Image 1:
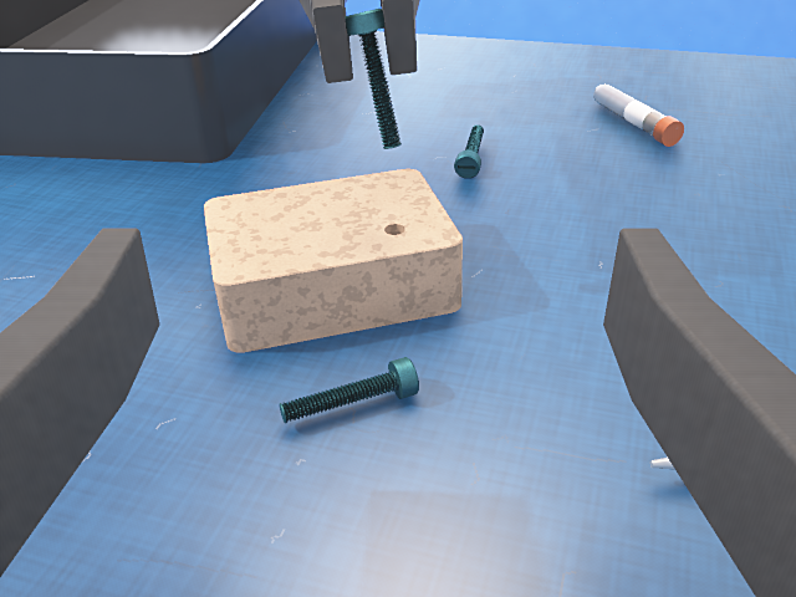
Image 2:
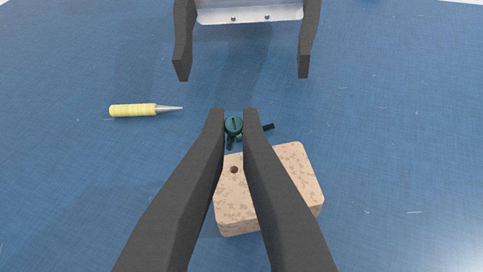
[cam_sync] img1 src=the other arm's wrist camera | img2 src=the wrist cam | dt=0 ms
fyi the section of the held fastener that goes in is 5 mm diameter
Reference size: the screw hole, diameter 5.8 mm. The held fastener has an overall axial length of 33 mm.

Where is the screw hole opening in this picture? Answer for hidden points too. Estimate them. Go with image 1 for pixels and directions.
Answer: x=394, y=229

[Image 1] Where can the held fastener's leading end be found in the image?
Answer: x=392, y=146

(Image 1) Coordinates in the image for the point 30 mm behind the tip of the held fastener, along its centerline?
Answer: x=365, y=24

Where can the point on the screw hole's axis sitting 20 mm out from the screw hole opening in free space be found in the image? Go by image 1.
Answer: x=391, y=162

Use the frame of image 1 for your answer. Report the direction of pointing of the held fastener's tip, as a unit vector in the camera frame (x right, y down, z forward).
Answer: [0.21, 0.91, 0.35]

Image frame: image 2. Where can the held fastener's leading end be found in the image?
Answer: x=229, y=147

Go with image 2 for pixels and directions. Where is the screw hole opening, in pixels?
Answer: x=234, y=169

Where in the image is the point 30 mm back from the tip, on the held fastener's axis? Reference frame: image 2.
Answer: x=233, y=126

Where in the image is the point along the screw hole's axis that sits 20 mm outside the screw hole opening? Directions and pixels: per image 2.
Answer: x=231, y=152

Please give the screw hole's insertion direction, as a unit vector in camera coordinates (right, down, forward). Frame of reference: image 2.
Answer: [0.07, 0.62, 0.78]

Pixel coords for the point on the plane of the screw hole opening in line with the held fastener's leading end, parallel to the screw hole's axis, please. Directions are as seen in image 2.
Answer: x=233, y=168

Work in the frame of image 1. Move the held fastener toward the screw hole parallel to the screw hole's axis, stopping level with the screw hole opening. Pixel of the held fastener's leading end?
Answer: x=396, y=230

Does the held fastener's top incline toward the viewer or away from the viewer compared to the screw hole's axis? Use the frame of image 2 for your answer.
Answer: Toward

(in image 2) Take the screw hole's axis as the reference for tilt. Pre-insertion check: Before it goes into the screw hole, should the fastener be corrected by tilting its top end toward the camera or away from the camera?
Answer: Its top end should be tilted 17° away from the camera.

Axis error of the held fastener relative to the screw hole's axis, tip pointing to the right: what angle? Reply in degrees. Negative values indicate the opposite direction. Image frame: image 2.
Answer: -7

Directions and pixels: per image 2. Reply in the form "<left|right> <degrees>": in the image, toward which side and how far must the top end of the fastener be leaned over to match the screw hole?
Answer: left 7

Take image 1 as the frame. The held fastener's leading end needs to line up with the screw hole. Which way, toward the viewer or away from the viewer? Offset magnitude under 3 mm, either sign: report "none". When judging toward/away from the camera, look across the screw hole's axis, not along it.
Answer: none

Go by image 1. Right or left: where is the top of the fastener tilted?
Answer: left

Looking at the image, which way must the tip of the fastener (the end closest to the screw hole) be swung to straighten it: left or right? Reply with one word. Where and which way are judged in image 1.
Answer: left
